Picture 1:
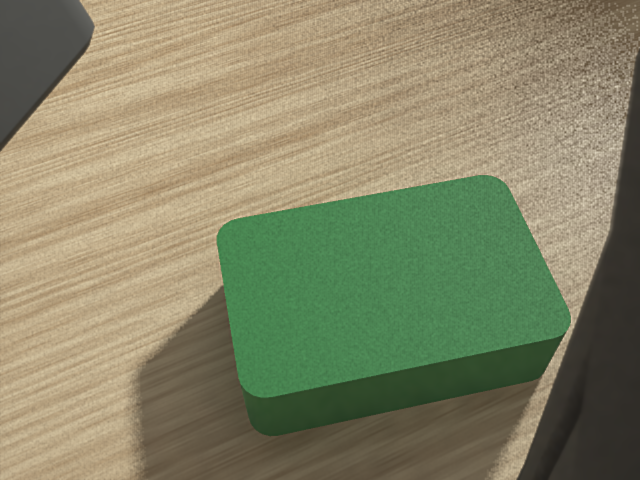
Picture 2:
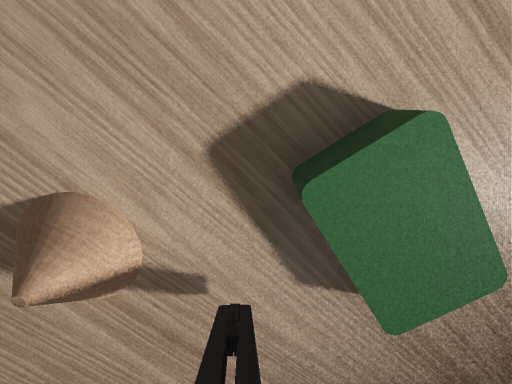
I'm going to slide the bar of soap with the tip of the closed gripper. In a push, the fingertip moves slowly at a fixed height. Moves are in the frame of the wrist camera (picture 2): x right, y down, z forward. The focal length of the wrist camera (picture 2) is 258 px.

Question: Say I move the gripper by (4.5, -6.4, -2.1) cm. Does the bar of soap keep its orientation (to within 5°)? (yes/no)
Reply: no

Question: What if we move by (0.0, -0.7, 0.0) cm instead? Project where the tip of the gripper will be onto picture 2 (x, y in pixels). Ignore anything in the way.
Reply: (235, 297)

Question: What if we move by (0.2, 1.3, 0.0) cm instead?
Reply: (238, 338)

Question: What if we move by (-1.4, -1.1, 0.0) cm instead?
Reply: (207, 288)

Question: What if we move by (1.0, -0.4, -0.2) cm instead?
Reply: (255, 306)

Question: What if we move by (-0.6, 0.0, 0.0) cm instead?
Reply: (222, 312)
